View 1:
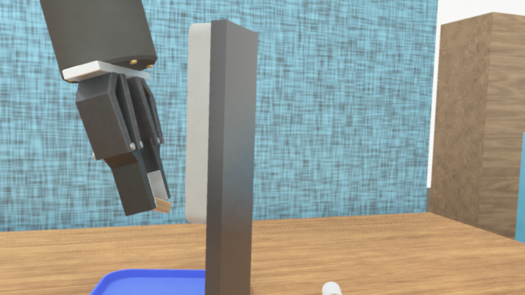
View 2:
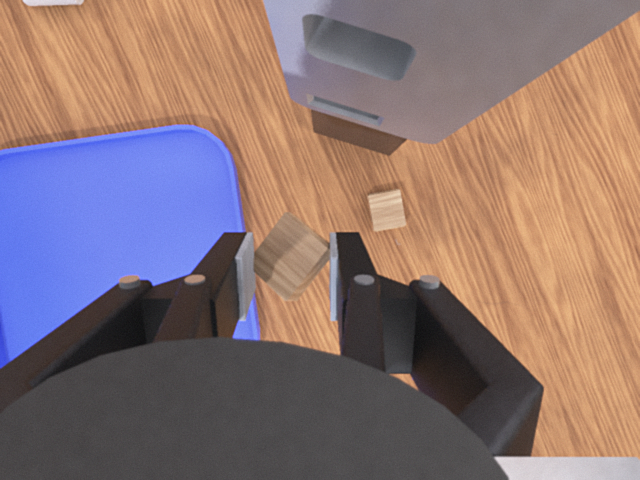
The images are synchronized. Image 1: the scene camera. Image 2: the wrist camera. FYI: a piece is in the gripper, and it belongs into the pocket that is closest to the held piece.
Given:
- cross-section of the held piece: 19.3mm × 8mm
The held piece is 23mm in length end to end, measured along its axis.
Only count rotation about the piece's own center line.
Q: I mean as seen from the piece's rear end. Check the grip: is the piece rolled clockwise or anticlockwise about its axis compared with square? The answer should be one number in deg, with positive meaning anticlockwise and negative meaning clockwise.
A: 26
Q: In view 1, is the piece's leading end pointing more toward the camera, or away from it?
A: toward
